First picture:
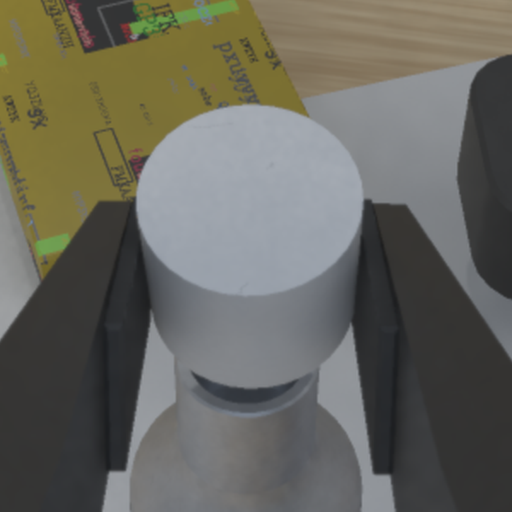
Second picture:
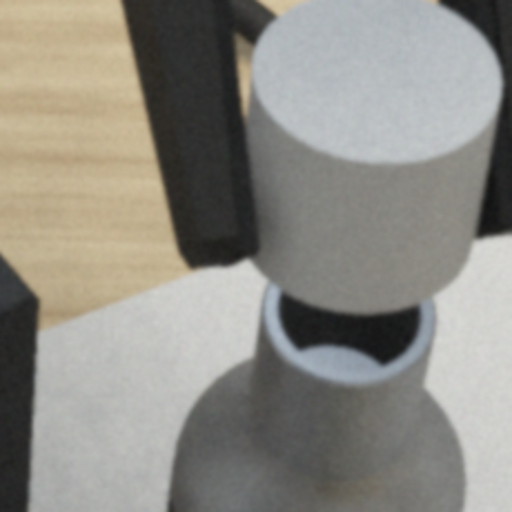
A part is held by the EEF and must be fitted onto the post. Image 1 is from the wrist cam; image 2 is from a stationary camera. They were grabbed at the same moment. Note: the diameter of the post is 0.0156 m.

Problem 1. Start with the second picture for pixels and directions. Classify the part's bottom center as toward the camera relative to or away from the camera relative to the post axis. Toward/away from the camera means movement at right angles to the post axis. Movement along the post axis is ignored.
Away
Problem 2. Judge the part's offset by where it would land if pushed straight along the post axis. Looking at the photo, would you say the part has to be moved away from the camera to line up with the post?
No
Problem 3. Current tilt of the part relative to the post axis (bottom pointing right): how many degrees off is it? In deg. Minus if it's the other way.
1
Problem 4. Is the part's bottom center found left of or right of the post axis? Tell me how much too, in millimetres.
Left, 0.9 mm
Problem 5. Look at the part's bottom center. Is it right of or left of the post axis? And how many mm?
Left, 0.9 mm
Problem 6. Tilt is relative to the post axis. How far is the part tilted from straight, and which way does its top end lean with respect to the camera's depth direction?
7 degrees, top end away from the camera
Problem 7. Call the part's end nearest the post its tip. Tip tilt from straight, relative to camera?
7° toward the camera.
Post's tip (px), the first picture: (247, 352)
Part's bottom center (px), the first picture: (252, 296)
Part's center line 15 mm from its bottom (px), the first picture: (250, 216)
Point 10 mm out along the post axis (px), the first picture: (247, 296)
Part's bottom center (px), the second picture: (354, 227)
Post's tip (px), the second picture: (349, 311)
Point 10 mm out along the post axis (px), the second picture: (361, 246)
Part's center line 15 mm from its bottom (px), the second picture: (372, 104)
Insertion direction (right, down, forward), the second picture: [0.01, 0.56, 0.83]
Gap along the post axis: 11.4 mm
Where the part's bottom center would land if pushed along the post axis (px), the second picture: (340, 302)
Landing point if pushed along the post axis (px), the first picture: (252, 361)
